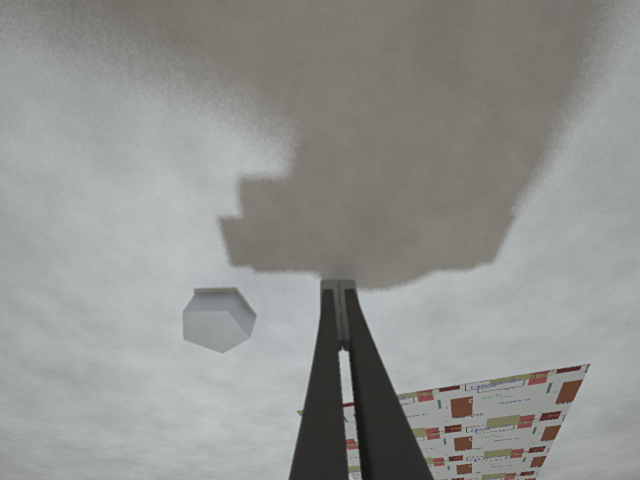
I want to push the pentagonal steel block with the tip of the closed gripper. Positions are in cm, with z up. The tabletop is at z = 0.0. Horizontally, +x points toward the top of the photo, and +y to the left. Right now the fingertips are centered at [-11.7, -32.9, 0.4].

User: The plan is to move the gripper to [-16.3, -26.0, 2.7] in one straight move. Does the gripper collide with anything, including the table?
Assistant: No.
